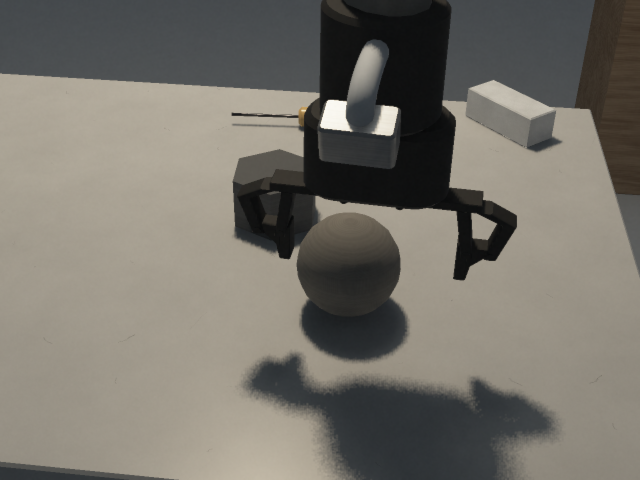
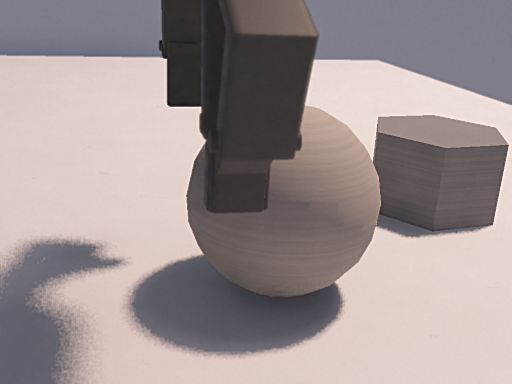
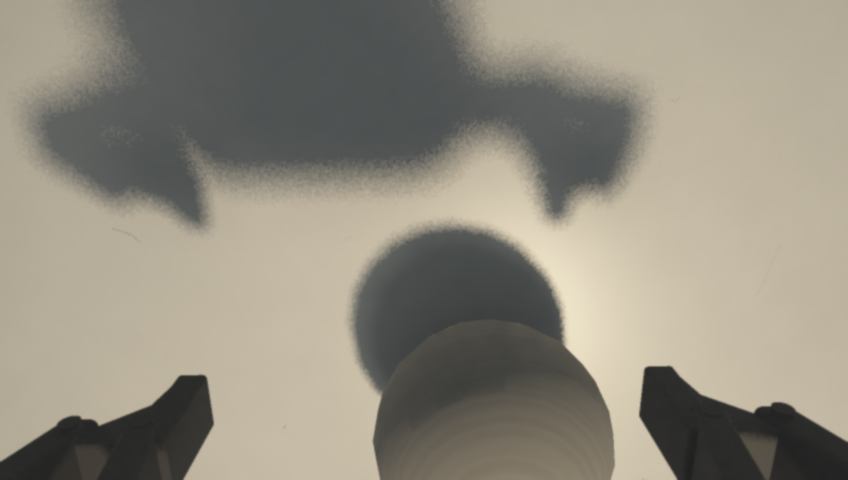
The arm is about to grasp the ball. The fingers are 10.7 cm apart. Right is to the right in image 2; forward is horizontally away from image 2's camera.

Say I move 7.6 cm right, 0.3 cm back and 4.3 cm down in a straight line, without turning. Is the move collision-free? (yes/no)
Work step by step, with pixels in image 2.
Path of the gripper's tip: (203, 143) to (417, 276)
Height above the table: 6.5 cm to 2.1 cm
After 2.1 cm, a finger hits the ball at (244, 132).
Answer: no
